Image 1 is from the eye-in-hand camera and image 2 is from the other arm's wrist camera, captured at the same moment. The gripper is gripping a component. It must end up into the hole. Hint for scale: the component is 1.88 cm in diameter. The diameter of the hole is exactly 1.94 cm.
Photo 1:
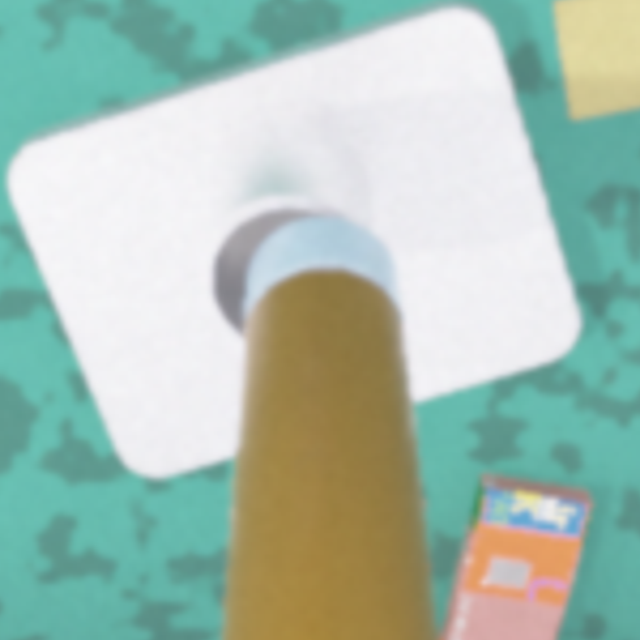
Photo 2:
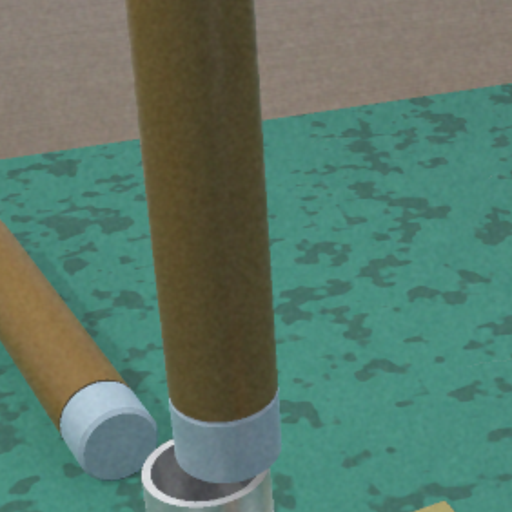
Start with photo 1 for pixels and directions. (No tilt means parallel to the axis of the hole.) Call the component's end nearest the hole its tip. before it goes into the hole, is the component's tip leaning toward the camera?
yes
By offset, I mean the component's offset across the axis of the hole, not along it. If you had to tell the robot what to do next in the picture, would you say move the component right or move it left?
I'd say move it left.
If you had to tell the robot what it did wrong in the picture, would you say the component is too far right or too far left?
I'd say it's too far right.
